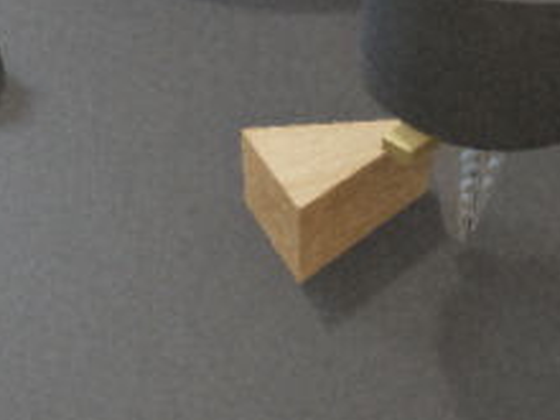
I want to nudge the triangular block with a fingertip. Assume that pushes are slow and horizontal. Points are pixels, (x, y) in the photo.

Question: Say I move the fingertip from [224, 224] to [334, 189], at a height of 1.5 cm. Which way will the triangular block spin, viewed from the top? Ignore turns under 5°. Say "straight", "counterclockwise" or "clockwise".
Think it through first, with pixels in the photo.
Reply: In the photo, it goes mostly right.
The center of mass is at [326, 187].
The push's line passes through the center of mass.
Pushing right, through the center of mass, slides it with almost no turn.
Answer: straight
